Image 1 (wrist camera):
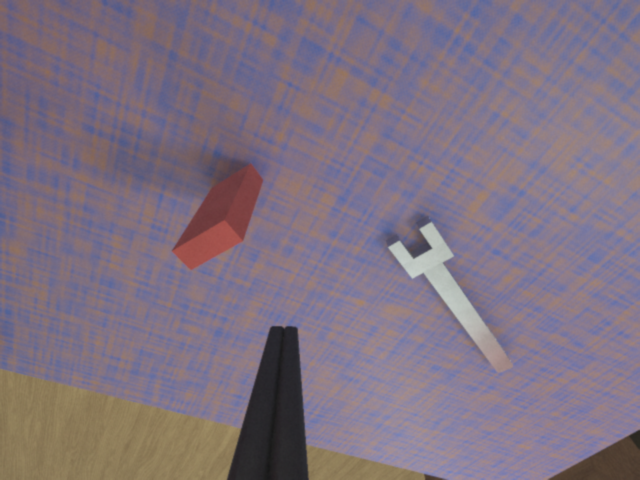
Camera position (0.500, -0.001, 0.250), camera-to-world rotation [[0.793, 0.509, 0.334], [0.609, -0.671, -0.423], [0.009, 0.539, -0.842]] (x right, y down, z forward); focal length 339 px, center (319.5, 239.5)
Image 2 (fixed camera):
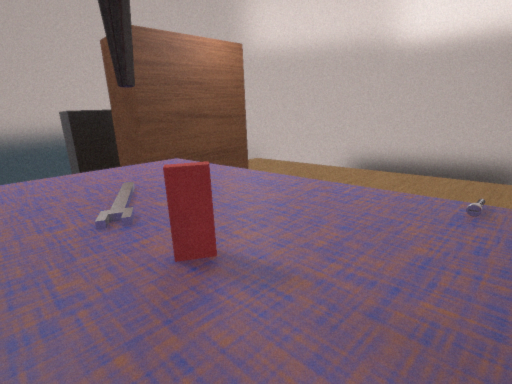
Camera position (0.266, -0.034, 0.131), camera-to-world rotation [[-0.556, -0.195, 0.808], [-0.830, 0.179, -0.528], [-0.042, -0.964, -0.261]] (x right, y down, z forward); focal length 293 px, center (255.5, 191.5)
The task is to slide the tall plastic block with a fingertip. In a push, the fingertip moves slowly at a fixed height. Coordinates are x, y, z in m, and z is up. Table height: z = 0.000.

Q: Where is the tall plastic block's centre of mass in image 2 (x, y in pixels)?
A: (191, 211)
